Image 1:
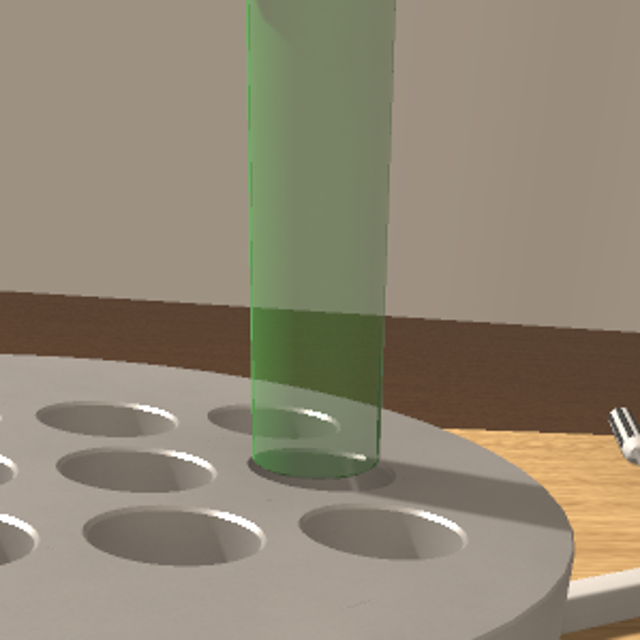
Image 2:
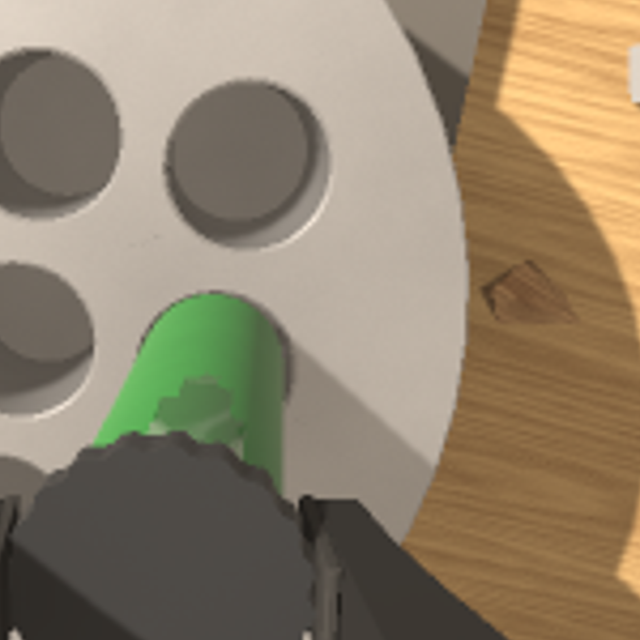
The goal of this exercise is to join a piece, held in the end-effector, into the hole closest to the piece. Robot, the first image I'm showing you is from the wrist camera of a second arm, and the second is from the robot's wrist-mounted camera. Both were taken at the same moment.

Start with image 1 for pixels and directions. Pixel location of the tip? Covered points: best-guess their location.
(316, 461)

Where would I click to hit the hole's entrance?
(322, 468)

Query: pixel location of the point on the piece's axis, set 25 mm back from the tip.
(317, 350)

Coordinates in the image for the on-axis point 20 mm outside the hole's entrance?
(329, 380)

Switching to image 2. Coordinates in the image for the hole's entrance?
(215, 371)

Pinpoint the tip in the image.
(212, 362)

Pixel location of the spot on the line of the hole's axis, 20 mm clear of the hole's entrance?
(217, 397)

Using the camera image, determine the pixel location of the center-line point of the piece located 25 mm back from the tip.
(205, 394)

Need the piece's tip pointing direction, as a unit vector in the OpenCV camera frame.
[0.11, -0.31, 0.95]

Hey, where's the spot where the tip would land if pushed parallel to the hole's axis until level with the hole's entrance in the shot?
(212, 361)

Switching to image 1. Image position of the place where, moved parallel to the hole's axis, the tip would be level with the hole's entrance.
(315, 466)

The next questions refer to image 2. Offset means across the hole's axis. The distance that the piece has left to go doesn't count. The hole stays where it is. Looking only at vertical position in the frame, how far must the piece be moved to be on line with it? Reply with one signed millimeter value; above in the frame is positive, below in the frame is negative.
-2.1 mm

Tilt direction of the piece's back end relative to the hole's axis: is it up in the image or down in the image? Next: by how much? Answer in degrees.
0°

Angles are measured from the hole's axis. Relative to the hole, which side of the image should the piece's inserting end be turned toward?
Left

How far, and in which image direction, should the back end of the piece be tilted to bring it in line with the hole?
4° to the right

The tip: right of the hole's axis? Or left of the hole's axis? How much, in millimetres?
0.6 mm left

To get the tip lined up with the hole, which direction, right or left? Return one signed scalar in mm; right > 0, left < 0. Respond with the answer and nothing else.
0.6
